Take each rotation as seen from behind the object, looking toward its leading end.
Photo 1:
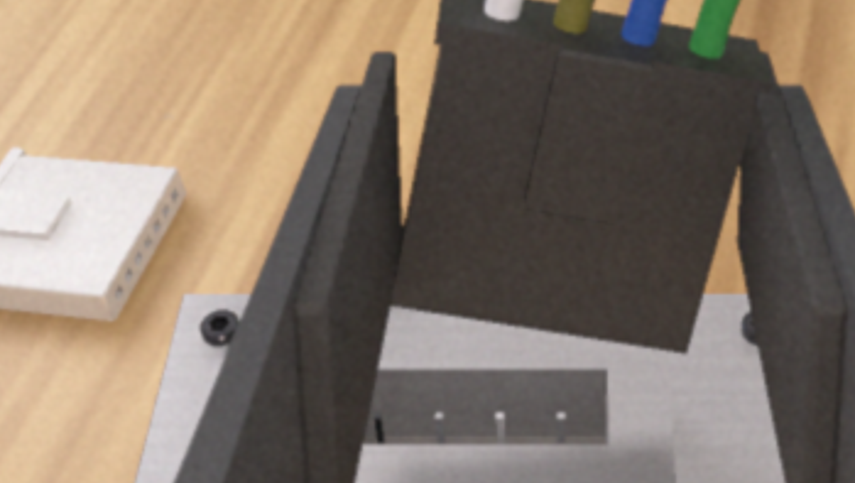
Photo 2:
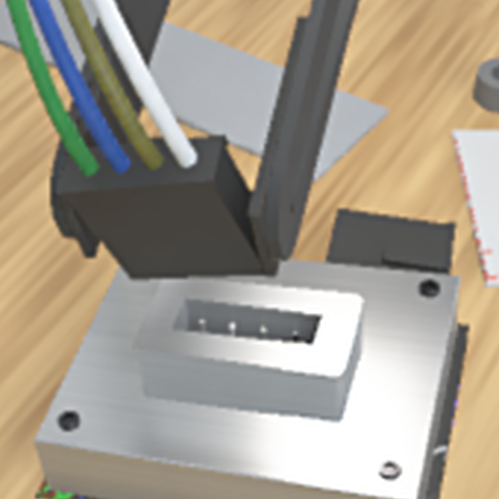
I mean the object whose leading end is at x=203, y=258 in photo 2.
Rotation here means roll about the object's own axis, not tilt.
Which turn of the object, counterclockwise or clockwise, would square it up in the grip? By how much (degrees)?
Clockwise, 2°
